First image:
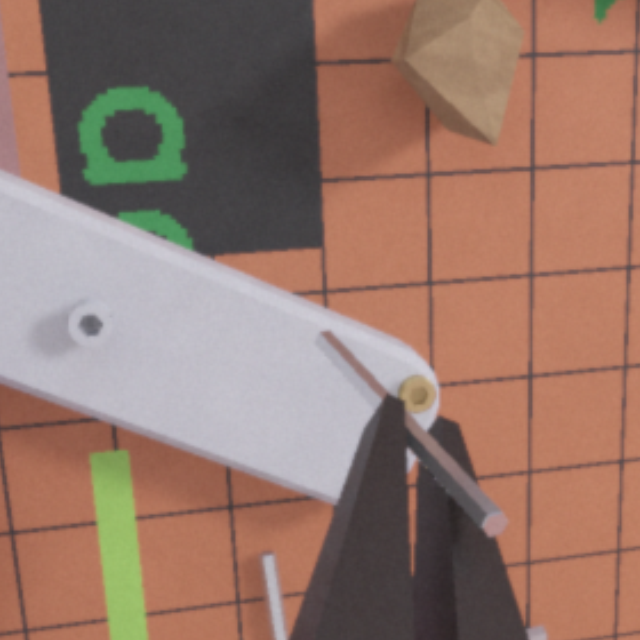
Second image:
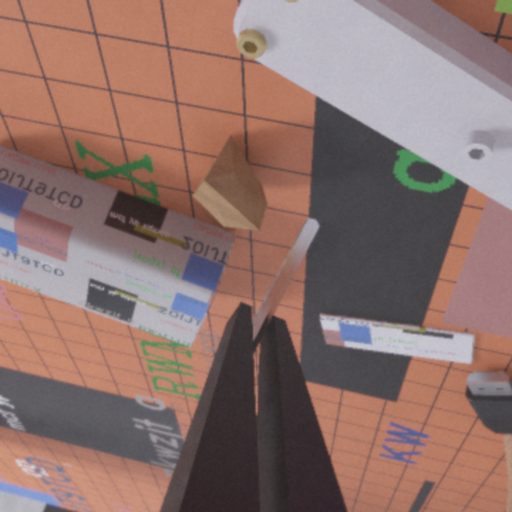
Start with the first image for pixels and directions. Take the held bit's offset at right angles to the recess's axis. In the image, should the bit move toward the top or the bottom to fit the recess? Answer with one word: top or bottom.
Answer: bottom

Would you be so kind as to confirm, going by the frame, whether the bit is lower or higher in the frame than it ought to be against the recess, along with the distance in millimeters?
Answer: Higher, 2.0 mm

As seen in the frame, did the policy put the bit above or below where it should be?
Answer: Above

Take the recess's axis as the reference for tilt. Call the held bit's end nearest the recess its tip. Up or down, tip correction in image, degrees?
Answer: Down 8°

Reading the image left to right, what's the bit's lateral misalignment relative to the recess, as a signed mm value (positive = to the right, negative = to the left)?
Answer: +29.2 mm

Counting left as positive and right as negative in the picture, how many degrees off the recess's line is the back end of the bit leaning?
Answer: -8°

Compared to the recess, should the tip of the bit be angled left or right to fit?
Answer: Right.
